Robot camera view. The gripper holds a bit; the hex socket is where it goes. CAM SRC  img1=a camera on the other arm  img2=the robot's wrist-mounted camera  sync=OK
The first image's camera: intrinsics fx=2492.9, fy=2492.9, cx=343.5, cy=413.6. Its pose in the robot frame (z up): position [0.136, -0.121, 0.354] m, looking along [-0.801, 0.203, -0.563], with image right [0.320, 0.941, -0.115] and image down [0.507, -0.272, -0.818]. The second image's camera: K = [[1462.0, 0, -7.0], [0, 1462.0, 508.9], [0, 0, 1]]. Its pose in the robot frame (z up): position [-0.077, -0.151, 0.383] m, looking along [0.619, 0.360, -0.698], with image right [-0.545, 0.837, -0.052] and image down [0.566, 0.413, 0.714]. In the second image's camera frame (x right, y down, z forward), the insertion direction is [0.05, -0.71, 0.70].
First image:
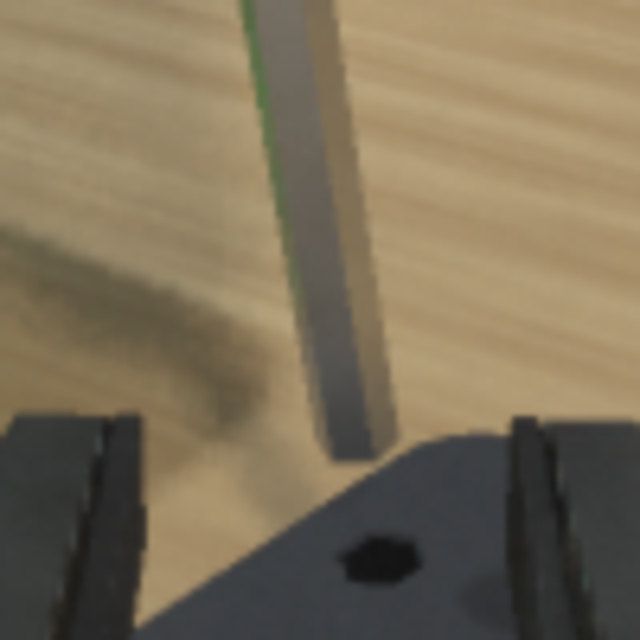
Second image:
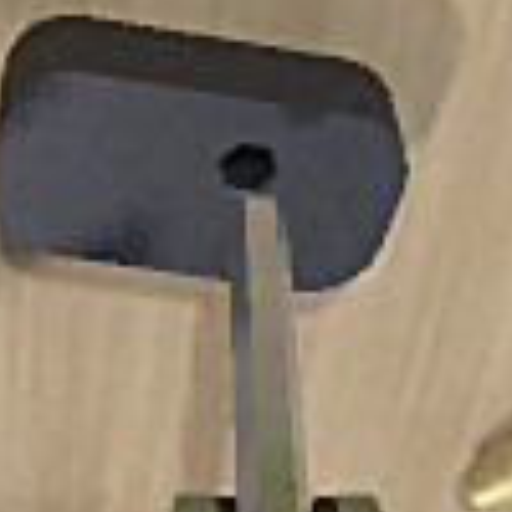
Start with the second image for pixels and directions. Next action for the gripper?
Swing the bit's rear end 2.2° right, pivoting on its tip. Twist it 9.4° clockwise, as seen from its rear end. Move the bit 0.8 mm farther from the camera. Then slide it straight in.
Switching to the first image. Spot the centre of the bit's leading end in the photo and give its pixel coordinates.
(358, 444)
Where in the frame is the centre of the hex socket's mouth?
(381, 557)
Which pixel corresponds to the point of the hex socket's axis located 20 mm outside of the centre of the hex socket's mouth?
(352, 341)
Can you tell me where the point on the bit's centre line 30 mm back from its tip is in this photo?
(302, 96)
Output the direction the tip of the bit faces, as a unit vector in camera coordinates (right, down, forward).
[0.13, 0.80, 0.59]
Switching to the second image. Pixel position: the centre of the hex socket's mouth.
(248, 170)
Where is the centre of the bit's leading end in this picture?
(256, 216)
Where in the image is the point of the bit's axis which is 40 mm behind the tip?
(271, 471)
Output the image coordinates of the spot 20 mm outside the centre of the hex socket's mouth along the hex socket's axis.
(261, 274)
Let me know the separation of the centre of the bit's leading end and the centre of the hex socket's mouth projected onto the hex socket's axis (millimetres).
10.4 mm
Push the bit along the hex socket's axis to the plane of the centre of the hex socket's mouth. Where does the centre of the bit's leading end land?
(249, 163)
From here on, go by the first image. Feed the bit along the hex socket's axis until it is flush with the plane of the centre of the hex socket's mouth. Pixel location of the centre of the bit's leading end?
(373, 554)
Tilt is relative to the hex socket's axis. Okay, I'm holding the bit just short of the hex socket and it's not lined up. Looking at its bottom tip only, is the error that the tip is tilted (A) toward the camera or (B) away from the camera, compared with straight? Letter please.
B
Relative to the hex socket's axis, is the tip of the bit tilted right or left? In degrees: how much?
right, 1.1°
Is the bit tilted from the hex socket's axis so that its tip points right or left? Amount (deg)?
right, 1.1°
